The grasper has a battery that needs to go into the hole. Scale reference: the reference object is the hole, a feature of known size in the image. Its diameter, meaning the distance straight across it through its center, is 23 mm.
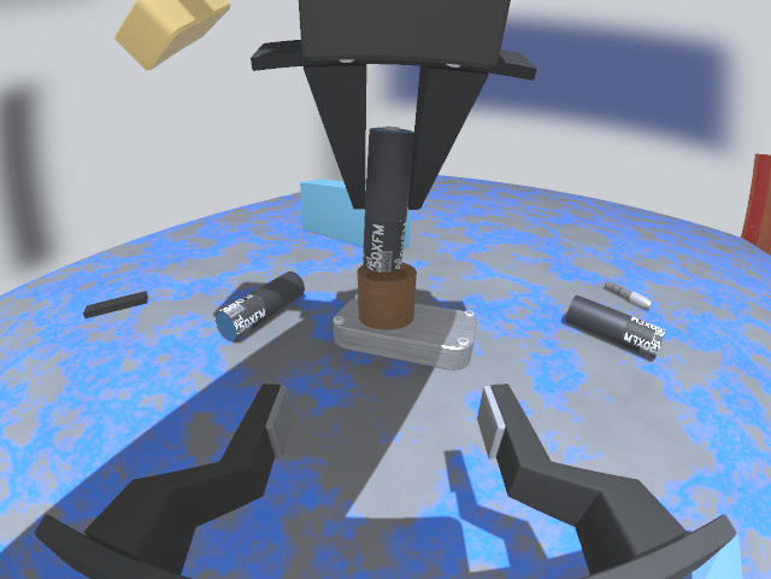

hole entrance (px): (387, 270)
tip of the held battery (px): (382, 263)
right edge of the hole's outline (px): (407, 270)
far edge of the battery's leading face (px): (382, 254)
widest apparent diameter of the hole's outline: 41 px
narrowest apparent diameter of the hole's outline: 15 px
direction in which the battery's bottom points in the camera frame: [-0.07, 0.84, 0.54]
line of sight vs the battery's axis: 61.8°
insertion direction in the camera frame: [-0.02, 0.91, 0.42]
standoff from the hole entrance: 5.8 mm
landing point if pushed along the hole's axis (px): (382, 273)
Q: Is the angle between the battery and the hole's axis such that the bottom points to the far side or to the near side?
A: far side
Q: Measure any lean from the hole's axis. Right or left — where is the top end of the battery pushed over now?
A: It is pushed over to the right.
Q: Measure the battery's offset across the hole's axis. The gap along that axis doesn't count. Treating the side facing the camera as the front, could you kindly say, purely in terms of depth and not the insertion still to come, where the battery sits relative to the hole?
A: In front of it
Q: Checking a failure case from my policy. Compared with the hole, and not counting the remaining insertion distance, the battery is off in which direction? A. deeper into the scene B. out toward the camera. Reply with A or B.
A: B
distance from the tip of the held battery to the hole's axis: 5.1 mm
